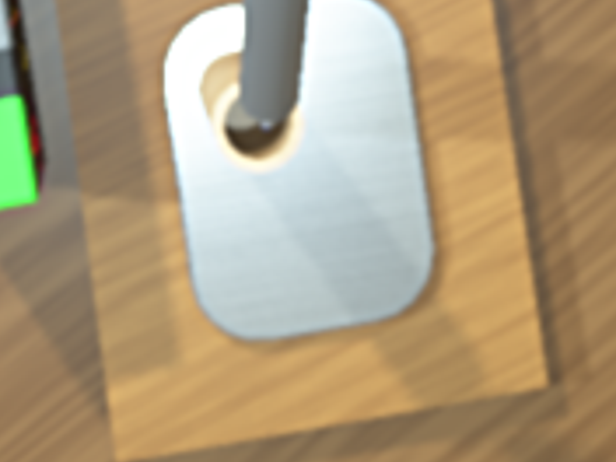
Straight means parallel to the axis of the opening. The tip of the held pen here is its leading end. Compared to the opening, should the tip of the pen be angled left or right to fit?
Left.

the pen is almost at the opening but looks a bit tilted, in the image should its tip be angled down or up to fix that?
its tip should be angled up.

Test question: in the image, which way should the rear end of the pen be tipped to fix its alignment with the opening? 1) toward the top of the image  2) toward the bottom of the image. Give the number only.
2
